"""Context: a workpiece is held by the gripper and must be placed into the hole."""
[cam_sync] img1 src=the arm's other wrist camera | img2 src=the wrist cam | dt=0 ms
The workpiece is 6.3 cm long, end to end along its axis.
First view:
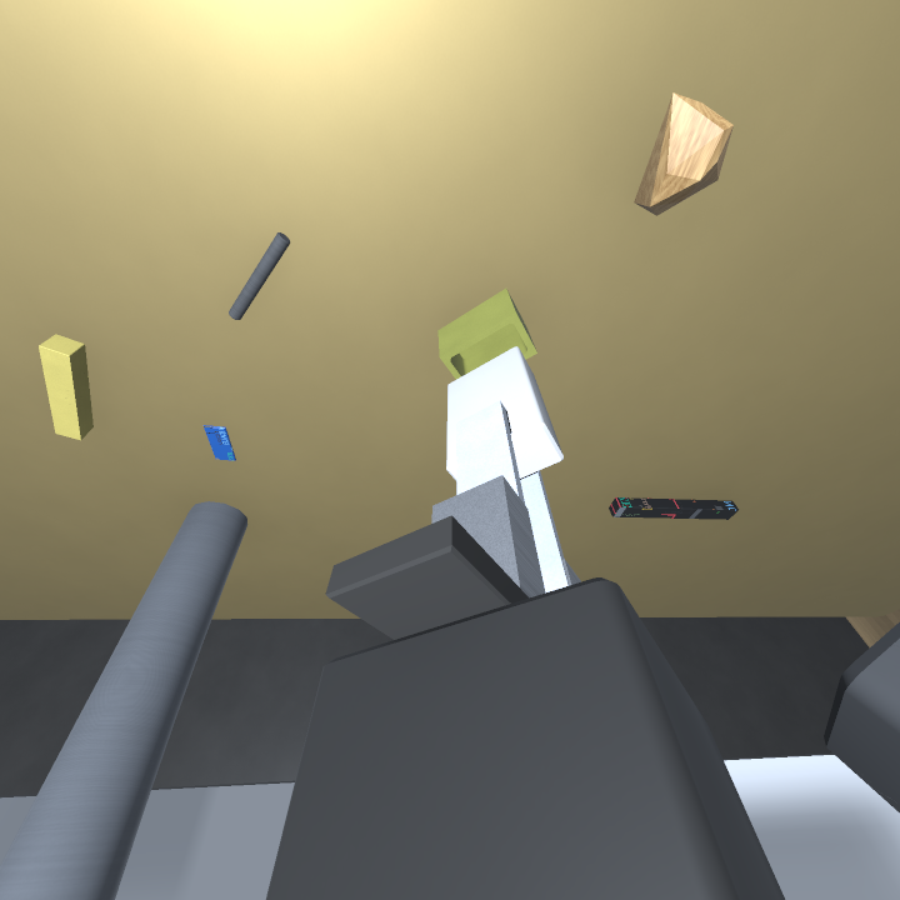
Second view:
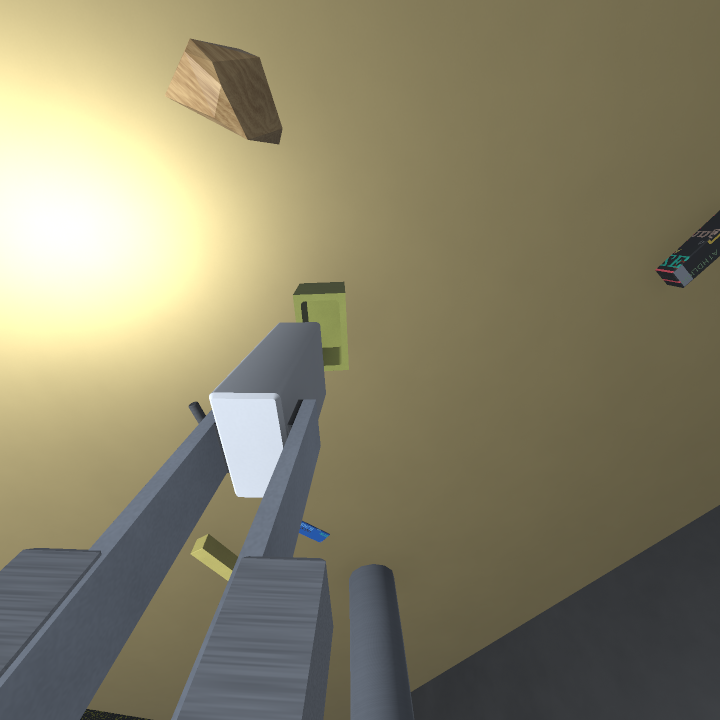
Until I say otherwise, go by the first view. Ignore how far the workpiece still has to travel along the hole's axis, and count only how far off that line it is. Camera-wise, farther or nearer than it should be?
Nearer

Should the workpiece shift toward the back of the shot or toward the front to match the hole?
Toward the back

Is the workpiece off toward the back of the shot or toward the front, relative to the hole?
Toward the front

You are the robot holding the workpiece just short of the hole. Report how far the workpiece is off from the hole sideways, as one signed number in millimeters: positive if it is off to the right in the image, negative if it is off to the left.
-2 mm

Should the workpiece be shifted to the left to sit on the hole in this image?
No

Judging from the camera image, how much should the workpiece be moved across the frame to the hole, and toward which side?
2 mm toward the right

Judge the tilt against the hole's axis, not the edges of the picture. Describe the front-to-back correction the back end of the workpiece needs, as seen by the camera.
Leaning away from the camera

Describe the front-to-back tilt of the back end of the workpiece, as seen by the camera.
Leaning toward the camera
